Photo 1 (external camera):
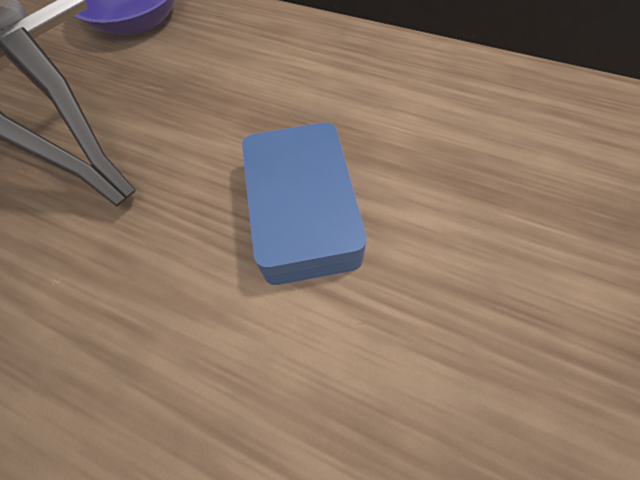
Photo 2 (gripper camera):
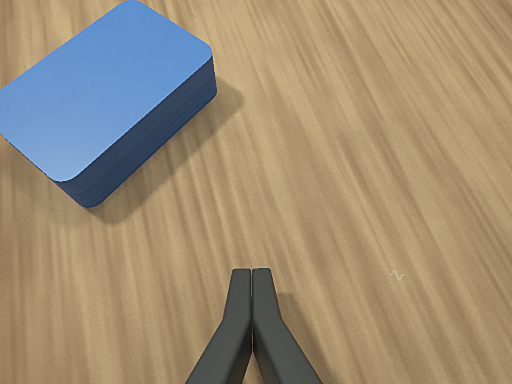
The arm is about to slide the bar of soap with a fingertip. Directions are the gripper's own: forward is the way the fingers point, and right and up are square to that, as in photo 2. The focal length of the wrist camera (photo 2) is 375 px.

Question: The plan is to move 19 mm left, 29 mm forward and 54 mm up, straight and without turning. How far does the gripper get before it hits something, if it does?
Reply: All the way

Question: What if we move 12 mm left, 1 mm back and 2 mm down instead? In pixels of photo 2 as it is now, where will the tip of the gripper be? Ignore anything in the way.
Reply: [218, 294]
